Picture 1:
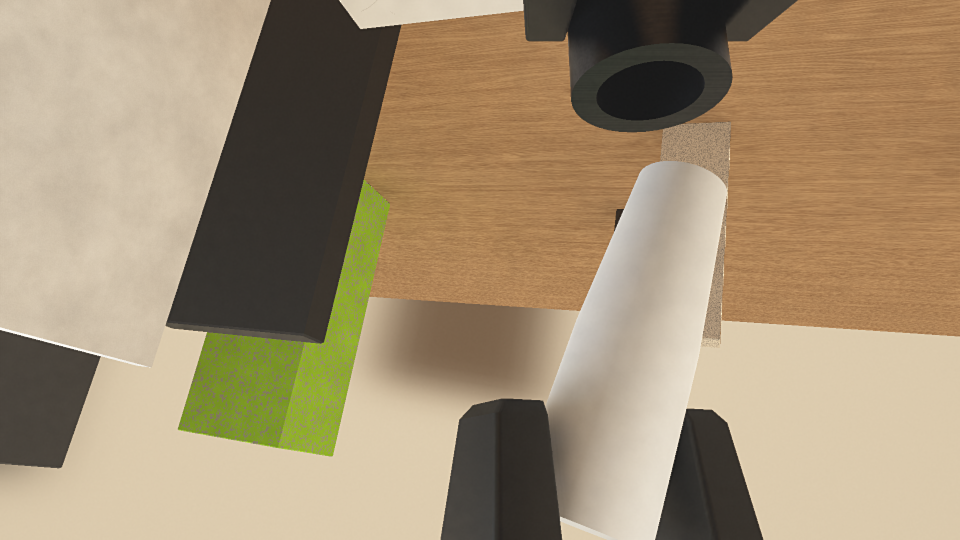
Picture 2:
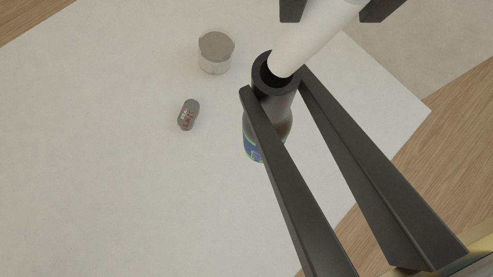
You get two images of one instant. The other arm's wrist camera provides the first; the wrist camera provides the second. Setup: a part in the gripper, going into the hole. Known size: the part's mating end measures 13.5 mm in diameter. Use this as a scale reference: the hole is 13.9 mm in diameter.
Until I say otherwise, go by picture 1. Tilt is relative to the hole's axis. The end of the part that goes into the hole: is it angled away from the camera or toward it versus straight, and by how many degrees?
Away from the camera, 9.3°

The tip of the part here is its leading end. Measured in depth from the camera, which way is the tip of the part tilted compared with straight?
Away from the camera

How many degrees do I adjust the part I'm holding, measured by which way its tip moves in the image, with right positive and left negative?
-18.8°

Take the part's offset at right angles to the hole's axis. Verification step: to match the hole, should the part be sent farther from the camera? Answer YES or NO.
YES

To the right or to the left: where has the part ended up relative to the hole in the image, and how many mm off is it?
To the right, 2.7 mm
